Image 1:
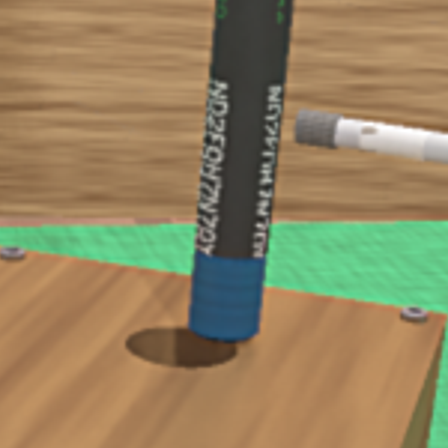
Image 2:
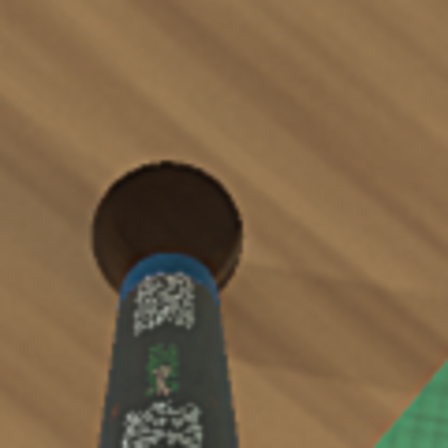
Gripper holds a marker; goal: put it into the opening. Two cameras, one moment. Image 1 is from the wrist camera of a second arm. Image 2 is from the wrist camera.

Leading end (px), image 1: (222, 332)
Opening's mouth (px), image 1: (181, 346)
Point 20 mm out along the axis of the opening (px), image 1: (190, 230)
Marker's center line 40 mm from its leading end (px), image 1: (246, 90)
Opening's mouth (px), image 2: (167, 237)
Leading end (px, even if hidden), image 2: (169, 300)
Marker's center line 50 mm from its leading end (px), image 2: (168, 404)
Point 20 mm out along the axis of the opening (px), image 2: (161, 261)
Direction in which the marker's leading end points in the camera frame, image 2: [-0.01, -0.15, 0.99]
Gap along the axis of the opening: 1.6 mm
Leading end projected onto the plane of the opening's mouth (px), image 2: (169, 298)
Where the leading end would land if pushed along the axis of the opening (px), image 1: (222, 342)
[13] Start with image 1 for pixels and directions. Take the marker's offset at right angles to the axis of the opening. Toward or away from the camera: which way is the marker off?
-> Away from the camera
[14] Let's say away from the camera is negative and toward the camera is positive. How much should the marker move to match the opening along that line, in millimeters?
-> +3.6 mm
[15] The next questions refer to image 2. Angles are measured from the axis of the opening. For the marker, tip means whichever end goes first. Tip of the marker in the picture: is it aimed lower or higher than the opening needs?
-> higher
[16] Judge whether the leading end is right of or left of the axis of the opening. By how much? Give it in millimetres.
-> Right, 0.3 mm
